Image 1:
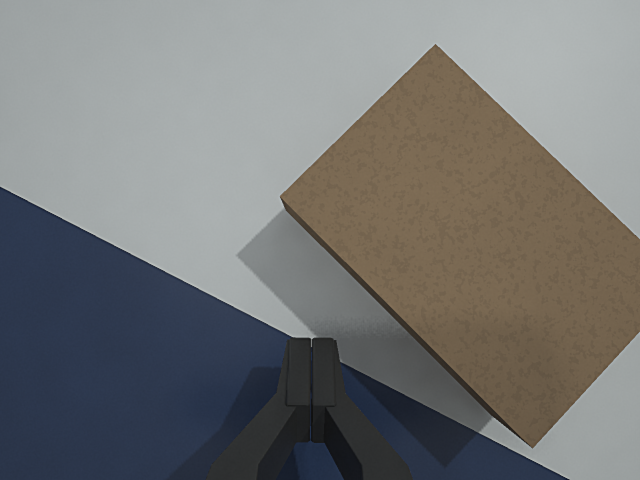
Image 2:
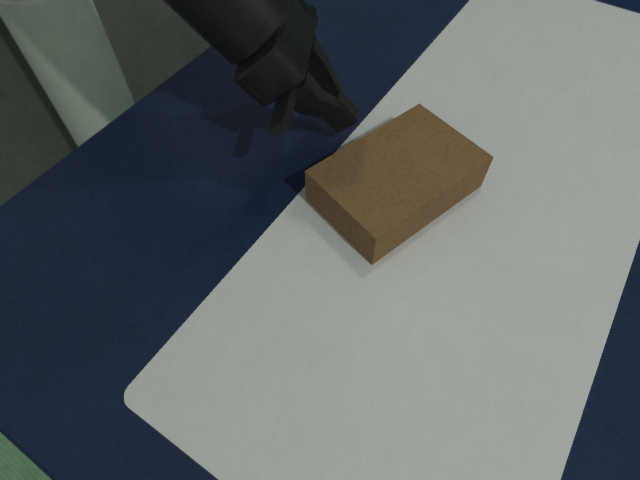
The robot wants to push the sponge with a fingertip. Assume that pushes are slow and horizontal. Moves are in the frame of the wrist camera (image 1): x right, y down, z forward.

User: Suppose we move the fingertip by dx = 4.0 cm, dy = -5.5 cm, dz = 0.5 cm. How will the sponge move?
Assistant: It slides, and turns clockwise by about 35° (seen from above).
